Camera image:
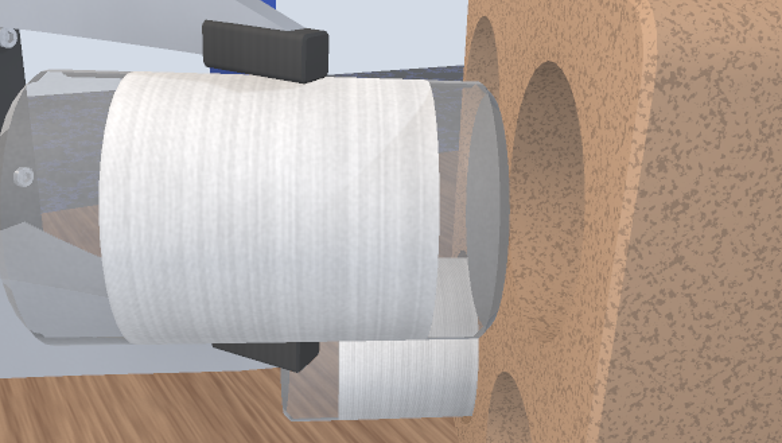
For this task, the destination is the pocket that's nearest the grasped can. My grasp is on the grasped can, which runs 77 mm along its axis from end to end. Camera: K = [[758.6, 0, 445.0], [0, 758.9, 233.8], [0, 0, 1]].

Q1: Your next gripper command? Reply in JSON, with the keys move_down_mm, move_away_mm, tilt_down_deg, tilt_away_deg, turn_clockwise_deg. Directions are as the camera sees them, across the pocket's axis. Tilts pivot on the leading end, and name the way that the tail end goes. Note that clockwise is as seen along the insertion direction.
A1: {"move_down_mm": -1.6, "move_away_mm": -1.1, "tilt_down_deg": 0, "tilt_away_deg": 0, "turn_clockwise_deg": 0}
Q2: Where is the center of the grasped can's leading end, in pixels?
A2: (484,210)
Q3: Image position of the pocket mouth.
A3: (540,203)
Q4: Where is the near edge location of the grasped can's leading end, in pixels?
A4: (509,211)
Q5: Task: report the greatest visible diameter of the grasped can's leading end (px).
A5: 233 px
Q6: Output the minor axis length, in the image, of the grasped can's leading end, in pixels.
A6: 44 px
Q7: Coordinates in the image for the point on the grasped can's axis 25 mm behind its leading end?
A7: (349,210)
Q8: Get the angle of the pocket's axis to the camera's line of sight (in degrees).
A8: 75°
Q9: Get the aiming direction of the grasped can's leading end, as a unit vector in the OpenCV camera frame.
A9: [0.99, 0.00, 0.13]
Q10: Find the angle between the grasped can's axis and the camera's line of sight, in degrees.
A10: 79°
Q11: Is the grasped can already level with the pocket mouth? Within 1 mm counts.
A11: No
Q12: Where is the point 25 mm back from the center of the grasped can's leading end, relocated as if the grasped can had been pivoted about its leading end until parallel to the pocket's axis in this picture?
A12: (349,210)
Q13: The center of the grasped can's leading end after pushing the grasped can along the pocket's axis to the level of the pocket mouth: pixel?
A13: (538,211)
